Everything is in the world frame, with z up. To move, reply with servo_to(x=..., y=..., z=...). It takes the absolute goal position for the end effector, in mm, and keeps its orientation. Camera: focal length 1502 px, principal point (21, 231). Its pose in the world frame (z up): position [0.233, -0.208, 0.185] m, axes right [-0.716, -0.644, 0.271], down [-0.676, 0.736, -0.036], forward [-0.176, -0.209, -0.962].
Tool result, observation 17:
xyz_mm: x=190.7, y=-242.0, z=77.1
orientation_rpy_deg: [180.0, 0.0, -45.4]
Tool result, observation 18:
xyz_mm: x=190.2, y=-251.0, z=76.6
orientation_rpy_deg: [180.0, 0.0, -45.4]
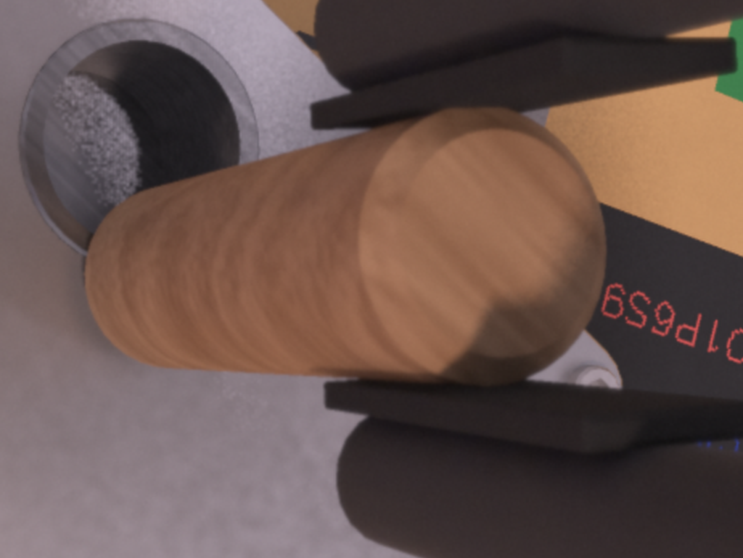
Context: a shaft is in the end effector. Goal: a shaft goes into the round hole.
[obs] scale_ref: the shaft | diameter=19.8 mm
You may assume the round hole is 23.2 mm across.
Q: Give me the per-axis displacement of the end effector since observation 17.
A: x=-0.5, y=-9.0, z=-0.5
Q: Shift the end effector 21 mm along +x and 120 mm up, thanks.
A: servo_to(x=211.2, y=-251.0, z=196.6)
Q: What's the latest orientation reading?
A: [180.0, 0.0, -45.4]
